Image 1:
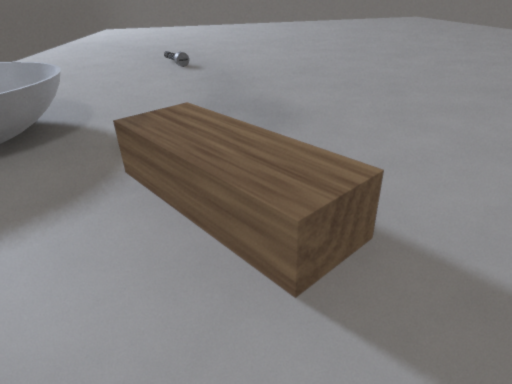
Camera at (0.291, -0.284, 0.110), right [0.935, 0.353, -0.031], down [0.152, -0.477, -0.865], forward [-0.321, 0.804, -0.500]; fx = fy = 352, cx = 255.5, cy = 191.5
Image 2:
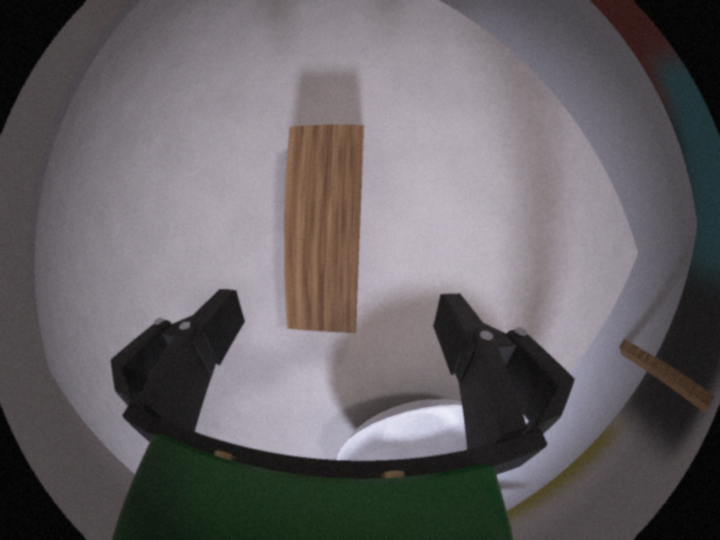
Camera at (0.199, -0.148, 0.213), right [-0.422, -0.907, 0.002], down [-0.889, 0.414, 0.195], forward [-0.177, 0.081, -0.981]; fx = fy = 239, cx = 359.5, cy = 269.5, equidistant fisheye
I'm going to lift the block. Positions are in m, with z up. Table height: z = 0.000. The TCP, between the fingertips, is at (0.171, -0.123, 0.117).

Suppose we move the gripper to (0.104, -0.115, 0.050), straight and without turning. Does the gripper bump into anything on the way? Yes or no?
No

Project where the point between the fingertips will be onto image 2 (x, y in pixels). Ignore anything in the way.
(372, 355)

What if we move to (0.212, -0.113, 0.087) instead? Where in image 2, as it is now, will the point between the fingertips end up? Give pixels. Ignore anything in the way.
(290, 231)

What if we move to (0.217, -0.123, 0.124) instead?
(279, 209)

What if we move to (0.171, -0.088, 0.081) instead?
(289, 311)

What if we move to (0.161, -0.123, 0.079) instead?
(348, 301)
